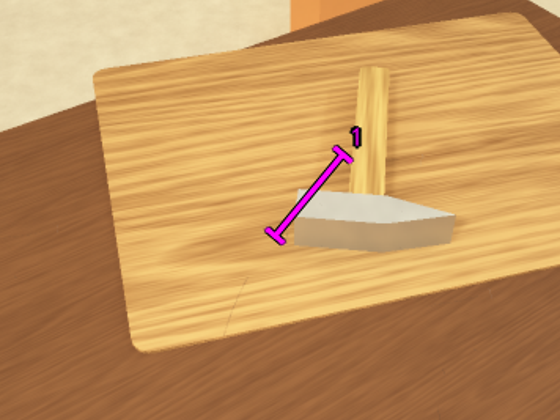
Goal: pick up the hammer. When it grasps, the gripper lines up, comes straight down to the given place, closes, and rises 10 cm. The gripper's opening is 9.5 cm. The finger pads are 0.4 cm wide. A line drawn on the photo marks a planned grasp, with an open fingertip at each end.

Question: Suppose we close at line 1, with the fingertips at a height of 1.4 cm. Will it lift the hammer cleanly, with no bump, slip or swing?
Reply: No
